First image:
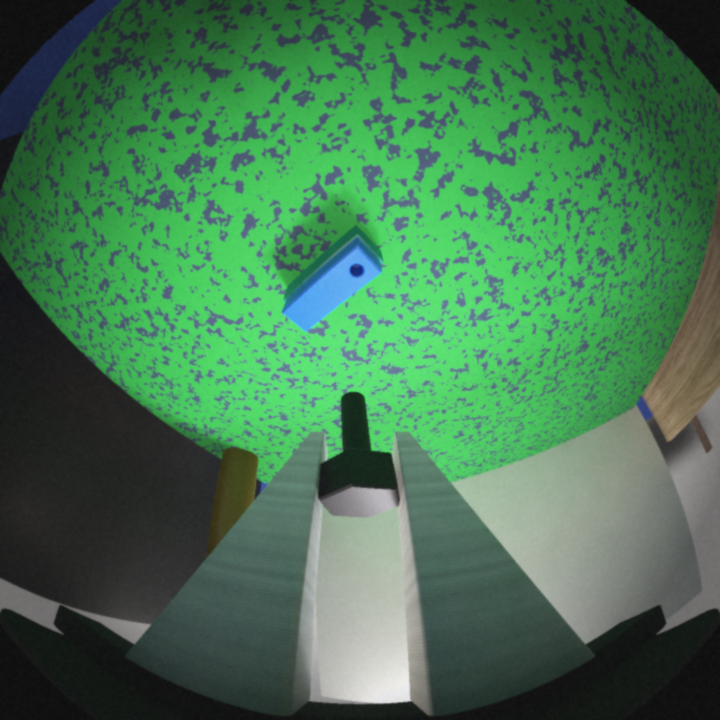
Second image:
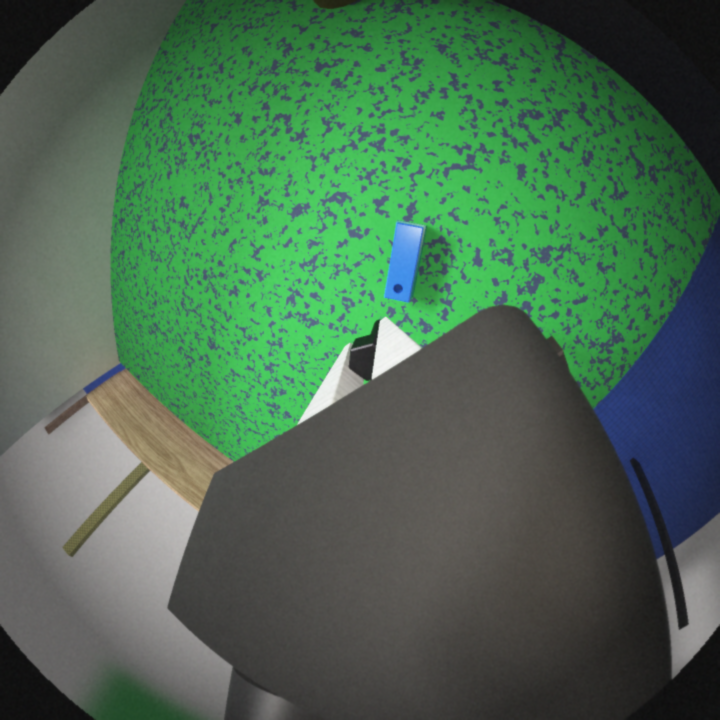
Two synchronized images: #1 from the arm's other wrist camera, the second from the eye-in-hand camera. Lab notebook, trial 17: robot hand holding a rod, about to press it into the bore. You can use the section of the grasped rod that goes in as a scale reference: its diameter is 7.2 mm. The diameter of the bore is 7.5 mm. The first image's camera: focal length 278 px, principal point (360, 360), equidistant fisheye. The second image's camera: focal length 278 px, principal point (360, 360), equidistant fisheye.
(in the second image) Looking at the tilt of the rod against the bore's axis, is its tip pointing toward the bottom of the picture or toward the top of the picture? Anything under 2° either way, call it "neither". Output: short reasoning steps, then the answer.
Tip at (381, 324)
30 mm back along its center line: (370, 359)
If it were straight, that would be at (369, 352)
The difference has a component of 7.4 px toward the bottom of the picture
At about 2.16 px/mm, that's 7.4 / 2.16 = 3.4 mm
Its back end leans asin(3.4 / 30) = 7° that way, so its tip points toward the top of the picture
=> up

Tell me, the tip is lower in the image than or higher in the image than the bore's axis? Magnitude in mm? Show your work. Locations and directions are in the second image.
Tip at (381, 324), bore at (398, 288)
Gap along the axis ≈ 84.6 mm
Pushed straight in, it lands at (397, 285)
Its miss has a component of 3.3 px toward the top of the picture
Scale that way ≈ 1.23 px/mm
Offset = 3.3 / 1.23 = 2.7 mm
=> higher, 2.7 mm

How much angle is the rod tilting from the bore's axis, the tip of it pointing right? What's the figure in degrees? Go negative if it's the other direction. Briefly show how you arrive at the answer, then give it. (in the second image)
Tip at (381, 324)
30 mm back along its center line: (370, 359)
If it were straight, that would be at (369, 352)
The difference has a component of 0.8 px right
At about 2.43 px/mm, that's 0.8 / 2.43 = 0.3 mm
Its back end leans asin(0.3 / 30) = 1° that way, so its tip points left
=> -1

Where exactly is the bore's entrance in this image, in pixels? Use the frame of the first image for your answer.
(356, 270)

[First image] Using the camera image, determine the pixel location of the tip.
(352, 398)

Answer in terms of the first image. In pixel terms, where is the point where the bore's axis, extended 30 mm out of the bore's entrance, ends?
(356, 297)

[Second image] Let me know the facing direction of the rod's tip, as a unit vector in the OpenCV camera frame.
[0.21, -0.57, 0.79]

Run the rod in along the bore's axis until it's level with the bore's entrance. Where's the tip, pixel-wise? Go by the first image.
(354, 275)

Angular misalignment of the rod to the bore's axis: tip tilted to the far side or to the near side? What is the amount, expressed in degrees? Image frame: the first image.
far side, 5°

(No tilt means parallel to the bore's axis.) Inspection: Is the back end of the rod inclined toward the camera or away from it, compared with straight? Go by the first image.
The back end is inclined 5° toward the camera.
